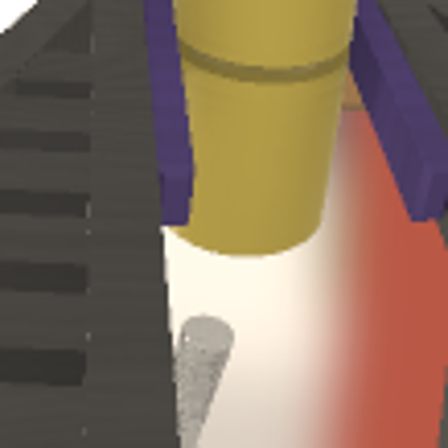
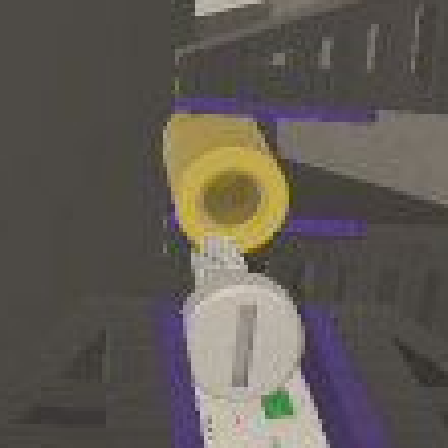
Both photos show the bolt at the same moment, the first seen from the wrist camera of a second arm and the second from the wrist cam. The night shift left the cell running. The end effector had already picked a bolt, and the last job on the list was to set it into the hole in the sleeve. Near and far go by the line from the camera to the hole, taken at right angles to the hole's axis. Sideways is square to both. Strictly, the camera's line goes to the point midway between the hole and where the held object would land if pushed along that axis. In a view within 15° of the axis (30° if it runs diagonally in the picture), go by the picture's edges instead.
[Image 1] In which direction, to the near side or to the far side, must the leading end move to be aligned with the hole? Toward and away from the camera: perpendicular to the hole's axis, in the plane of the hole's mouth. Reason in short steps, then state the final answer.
Image 1: leading end at [208, 331], hole at [239, 210]
Image 2: leading end at [216, 257], hole at [232, 202]
Let g be the gap along the axis, d the offset away from image 1's camera, and s the offset to the right in image 1
s ≈ -1.1 mm
In image 1 it looks 11.5 mm out along the axis: 0.82 g - 0.57 d = 11.5
In image 2 it looks -3.3 mm across the axis (right is positive): -0.97 d - 0.24 s = -3.3
Solving: g = 16.6 mm, d = 3.7 mm
Answer: Near side
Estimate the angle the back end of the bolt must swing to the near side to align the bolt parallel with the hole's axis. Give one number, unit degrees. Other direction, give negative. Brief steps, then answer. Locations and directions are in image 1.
Leading end at [208, 331]
10 mm back along its center line: [184, 402]
If it were straight, that would be at [197, 405]
The difference has a component of 0.9 px to the far side
At about 7.22 px/mm, that's 0.9 / 7.22 = 0.1 mm
Its back end leans asin(0.1 / 10) = 1° that way, so its leading end points to the near side
Answer: 1
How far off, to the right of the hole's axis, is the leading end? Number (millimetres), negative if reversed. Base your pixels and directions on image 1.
-1.1
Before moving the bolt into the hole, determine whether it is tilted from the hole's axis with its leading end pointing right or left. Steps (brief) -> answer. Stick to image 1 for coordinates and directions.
Leading end at [208, 331]
10 mm back along its center line: [184, 402]
If it were straight, that would be at [197, 405]
The difference has a component of 13.0 px left
At about 10.55 px/mm, that's 13.0 / 10.55 = 1.2 mm
Its back end leans asin(1.2 / 10) = 7° that way, so its leading end points right
Answer: Right
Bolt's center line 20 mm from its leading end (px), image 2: [238, 329]
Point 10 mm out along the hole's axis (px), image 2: [245, 236]
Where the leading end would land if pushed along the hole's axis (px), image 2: [199, 198]
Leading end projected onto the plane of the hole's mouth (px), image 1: [228, 183]
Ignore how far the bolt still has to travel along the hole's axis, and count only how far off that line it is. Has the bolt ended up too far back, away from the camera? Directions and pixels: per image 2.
No
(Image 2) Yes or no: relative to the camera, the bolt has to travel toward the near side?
No
